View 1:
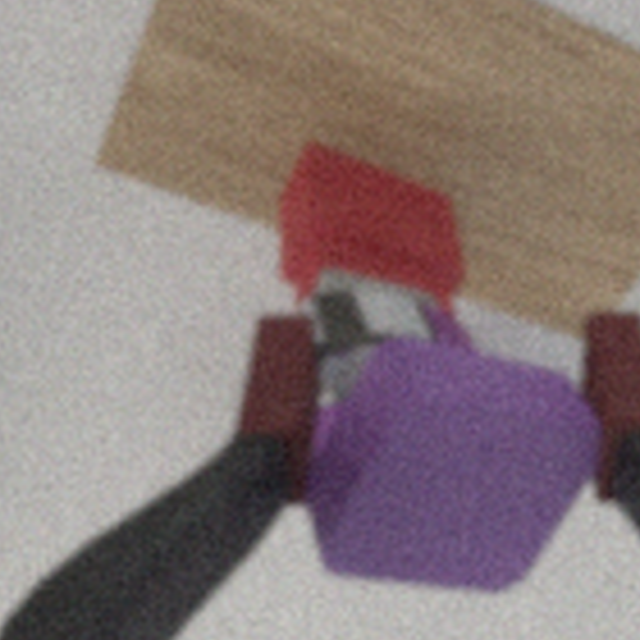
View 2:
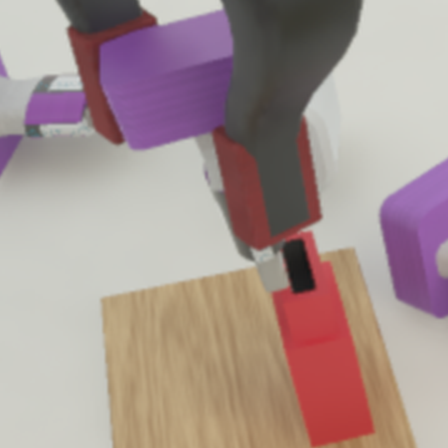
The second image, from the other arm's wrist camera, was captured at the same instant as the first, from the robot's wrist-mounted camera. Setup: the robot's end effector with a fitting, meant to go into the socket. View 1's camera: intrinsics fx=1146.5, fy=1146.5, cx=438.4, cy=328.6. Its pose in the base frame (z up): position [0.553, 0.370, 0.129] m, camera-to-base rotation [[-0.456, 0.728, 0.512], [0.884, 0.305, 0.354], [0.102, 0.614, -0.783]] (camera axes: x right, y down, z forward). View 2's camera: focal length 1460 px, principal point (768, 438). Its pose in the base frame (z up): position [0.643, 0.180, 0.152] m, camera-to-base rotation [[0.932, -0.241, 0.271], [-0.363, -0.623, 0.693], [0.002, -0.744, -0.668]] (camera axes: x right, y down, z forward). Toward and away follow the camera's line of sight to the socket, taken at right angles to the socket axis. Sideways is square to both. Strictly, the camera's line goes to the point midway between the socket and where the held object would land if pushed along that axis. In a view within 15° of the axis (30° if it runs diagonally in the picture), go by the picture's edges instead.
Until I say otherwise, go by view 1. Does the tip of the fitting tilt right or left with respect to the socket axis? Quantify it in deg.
left, 11°
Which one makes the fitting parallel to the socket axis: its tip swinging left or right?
right
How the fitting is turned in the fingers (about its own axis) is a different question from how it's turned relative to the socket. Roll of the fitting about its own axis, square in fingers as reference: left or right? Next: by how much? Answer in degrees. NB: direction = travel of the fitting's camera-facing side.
right, 27°
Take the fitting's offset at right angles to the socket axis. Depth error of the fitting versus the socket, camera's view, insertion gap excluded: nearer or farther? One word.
nearer
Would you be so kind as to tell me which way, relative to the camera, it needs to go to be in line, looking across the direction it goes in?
Away from the camera
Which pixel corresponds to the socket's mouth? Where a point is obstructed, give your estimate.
(377, 313)
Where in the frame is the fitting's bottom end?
(374, 292)
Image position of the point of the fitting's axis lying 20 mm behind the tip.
(411, 377)
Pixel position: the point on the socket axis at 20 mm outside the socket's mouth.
(385, 403)
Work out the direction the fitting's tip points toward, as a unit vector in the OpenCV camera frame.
[-0.28, -0.58, 0.76]
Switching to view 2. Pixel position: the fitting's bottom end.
(273, 270)
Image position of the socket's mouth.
(298, 265)
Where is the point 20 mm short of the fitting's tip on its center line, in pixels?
(234, 172)
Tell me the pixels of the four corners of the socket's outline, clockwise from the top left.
(279, 241), (303, 236), (317, 290), (292, 295)
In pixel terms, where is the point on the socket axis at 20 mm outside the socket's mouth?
(274, 173)
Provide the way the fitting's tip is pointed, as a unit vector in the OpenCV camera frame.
[0.15, 0.81, 0.57]
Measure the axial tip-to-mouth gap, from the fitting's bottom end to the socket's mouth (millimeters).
2 mm
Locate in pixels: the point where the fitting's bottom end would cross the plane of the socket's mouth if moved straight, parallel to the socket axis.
(275, 278)
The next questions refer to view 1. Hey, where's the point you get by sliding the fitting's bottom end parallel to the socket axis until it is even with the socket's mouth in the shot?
(373, 285)
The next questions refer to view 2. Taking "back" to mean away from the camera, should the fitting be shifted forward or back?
back
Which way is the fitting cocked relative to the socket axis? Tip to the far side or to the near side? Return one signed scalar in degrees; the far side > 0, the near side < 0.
-9
